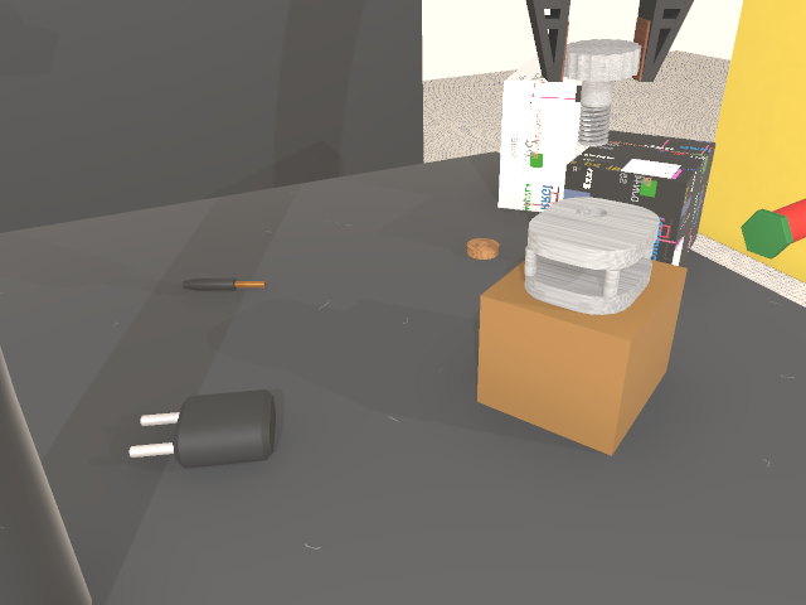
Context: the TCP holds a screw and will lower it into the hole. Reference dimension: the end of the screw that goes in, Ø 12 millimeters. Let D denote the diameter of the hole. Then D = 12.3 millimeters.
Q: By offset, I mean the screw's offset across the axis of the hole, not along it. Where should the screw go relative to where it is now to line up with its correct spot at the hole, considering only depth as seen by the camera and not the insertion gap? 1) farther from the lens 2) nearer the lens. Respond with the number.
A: 2
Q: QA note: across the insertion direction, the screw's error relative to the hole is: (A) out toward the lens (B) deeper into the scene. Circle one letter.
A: B
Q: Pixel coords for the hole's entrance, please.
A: (591, 212)
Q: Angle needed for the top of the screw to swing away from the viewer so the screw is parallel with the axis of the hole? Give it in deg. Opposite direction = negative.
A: 3
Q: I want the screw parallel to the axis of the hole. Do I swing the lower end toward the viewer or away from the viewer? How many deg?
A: 3° toward
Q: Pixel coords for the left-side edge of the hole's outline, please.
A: (576, 210)
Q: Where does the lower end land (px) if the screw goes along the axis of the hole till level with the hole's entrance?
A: (585, 204)
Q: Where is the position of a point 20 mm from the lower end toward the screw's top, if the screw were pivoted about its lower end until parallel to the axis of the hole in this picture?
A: (598, 91)
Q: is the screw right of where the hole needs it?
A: no
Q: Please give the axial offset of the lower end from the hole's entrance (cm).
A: 2.7
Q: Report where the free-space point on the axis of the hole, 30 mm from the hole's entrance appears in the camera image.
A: (600, 139)
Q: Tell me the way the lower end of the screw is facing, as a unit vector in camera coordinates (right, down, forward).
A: [0.07, 0.85, 0.53]
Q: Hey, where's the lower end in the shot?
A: (592, 142)
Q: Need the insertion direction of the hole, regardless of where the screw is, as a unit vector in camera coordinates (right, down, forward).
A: [0.03, 0.87, 0.49]
